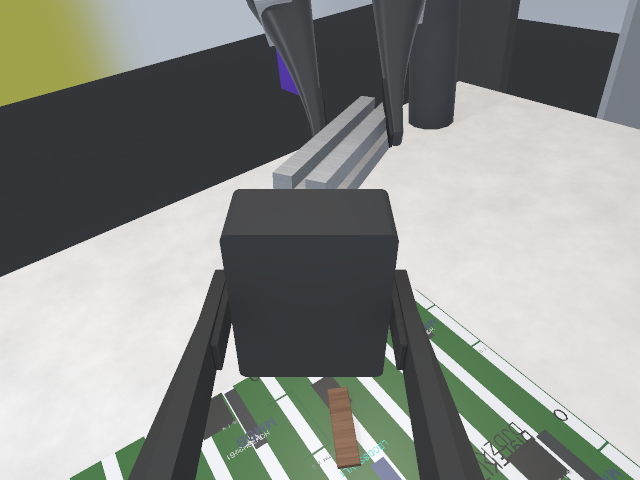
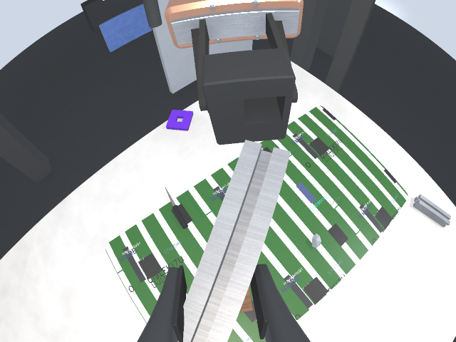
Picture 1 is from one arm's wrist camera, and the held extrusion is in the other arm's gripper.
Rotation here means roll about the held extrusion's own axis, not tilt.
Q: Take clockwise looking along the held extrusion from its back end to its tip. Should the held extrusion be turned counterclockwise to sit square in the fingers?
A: No
